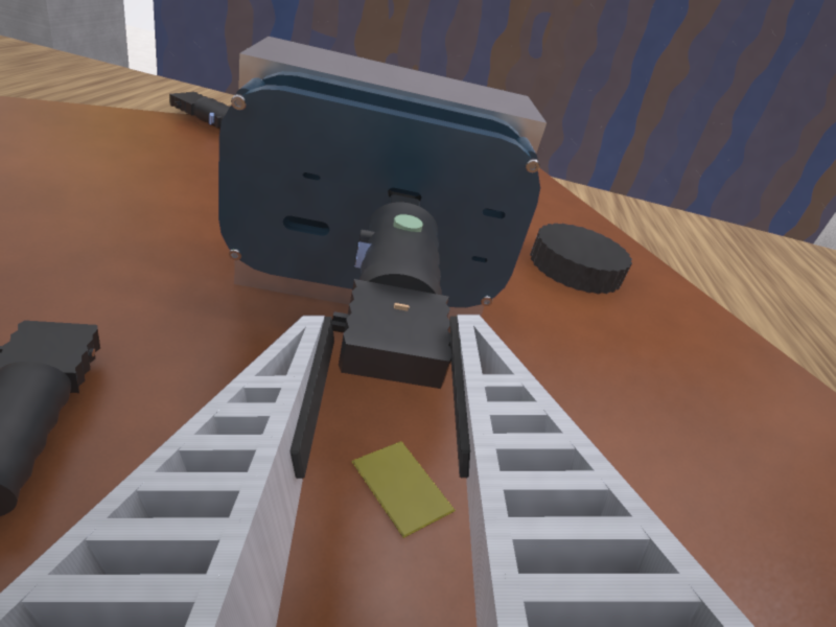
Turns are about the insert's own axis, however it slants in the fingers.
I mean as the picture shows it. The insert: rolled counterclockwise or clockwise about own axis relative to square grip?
clockwise
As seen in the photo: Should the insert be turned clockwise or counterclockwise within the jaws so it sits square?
counterclockwise
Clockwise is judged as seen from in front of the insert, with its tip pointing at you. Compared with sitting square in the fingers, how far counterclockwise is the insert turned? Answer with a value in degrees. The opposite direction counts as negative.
12.7
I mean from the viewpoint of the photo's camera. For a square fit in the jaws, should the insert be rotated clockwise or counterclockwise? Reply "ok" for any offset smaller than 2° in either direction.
counterclockwise
